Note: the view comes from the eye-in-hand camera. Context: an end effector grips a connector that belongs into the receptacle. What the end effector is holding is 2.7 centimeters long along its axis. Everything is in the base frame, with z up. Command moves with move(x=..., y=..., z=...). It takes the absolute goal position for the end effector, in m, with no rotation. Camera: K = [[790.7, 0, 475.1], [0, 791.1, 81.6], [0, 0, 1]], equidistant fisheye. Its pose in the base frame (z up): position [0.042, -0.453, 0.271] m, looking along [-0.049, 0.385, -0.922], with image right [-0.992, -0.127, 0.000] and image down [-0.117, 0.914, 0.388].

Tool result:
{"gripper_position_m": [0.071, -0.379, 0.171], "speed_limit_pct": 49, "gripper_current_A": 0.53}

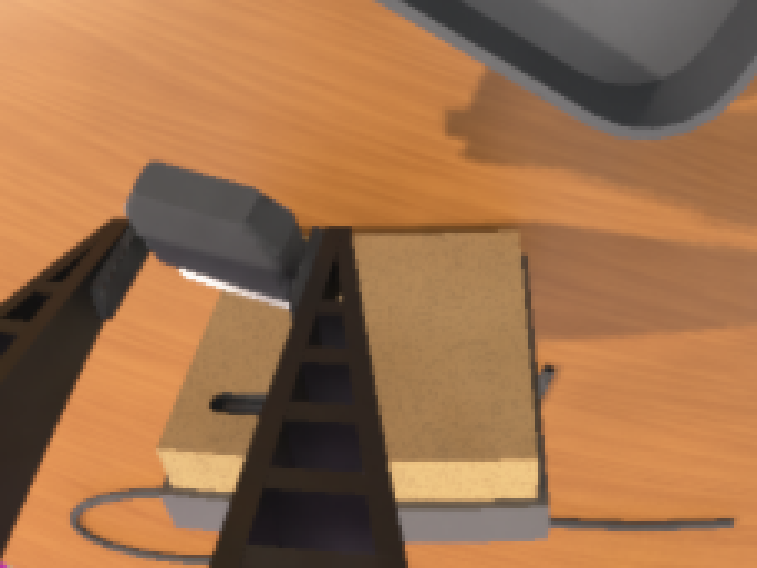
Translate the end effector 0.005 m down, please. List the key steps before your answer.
Now at [0.071, -0.379, 0.171]
Move by [0.000, 0.000, -0.005]
x: 0.071 + 0.000 = 0.071
y: -0.379 + 0.000 = -0.379
z: 0.171 - 0.005 = 0.166
So: move(x=0.071, y=-0.379, z=0.166)

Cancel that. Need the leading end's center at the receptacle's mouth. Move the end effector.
move(x=0.065, y=-0.355, z=0.176)
